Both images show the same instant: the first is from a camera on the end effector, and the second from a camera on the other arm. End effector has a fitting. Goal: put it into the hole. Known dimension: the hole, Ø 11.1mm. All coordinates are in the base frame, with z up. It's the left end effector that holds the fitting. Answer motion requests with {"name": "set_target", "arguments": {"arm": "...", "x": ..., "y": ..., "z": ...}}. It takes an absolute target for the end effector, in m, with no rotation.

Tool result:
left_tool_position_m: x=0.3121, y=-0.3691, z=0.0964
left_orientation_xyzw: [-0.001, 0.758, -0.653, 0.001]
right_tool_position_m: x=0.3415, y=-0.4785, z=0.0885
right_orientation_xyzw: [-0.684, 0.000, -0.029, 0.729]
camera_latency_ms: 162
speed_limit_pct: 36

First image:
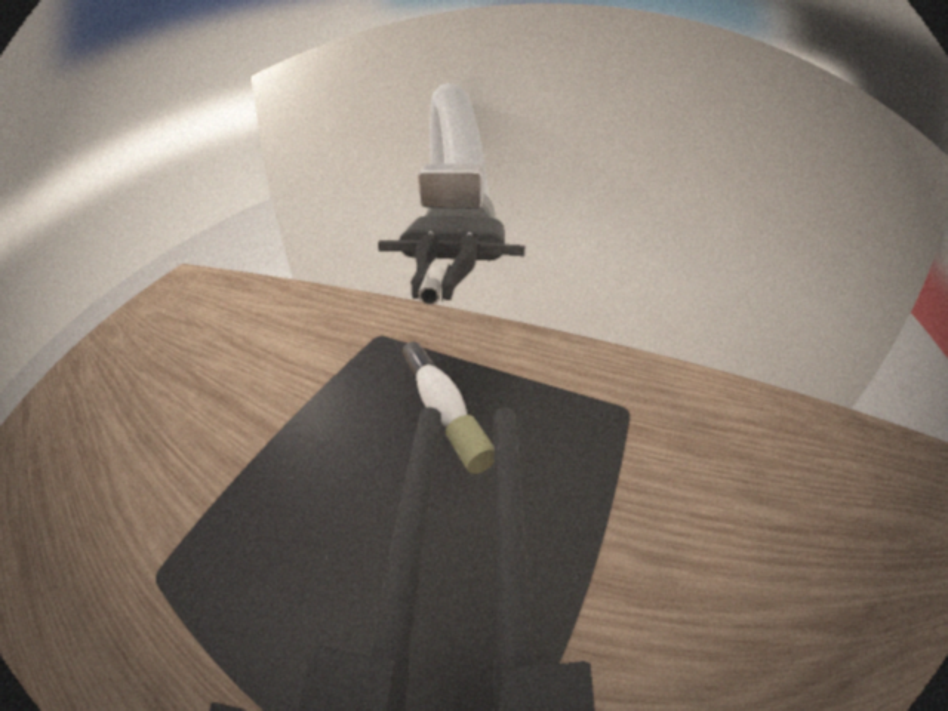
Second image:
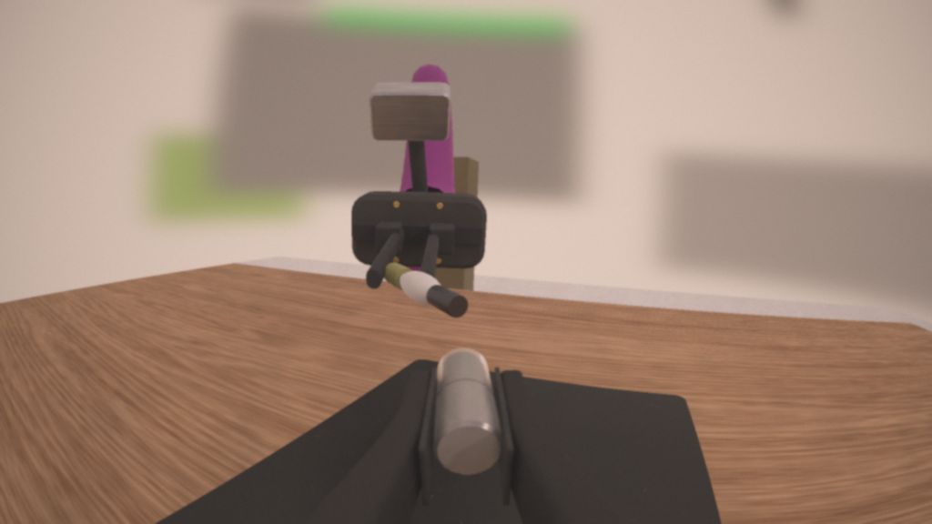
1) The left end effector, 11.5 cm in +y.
{"name": "set_target", "arguments": {"arm": "left", "x": 0.3121, "y": -0.2541, "z": 0.0964}}
